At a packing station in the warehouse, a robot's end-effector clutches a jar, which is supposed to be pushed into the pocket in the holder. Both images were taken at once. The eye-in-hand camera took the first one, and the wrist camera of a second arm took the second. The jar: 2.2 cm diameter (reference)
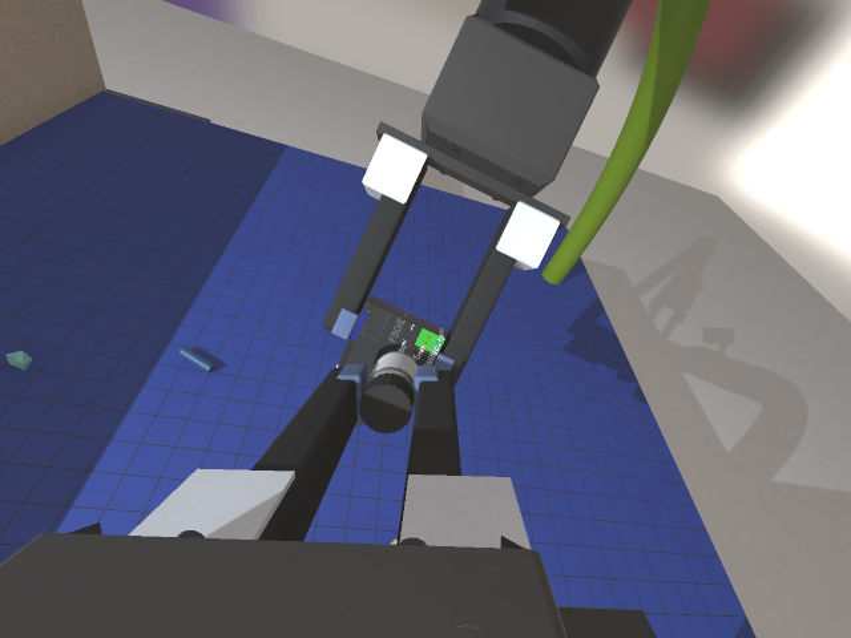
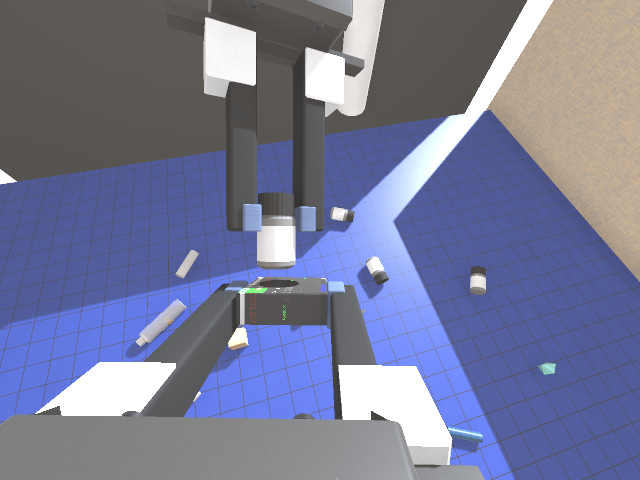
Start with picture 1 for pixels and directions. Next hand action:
Move the jar 1.6 mm left and 1.3 mm away from the camera. Then slide it straight in.
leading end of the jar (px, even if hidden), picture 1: (397, 370)
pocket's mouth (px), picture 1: (395, 365)
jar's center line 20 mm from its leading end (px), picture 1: (392, 386)
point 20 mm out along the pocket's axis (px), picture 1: (390, 380)
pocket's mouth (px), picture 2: (279, 283)
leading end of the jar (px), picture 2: (276, 267)
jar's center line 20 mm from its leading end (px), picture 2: (276, 232)
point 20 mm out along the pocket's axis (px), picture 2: (279, 249)
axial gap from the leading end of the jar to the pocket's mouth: 9.6 mm
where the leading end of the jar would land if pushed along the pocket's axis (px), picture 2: (276, 283)
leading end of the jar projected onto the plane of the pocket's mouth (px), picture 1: (399, 364)
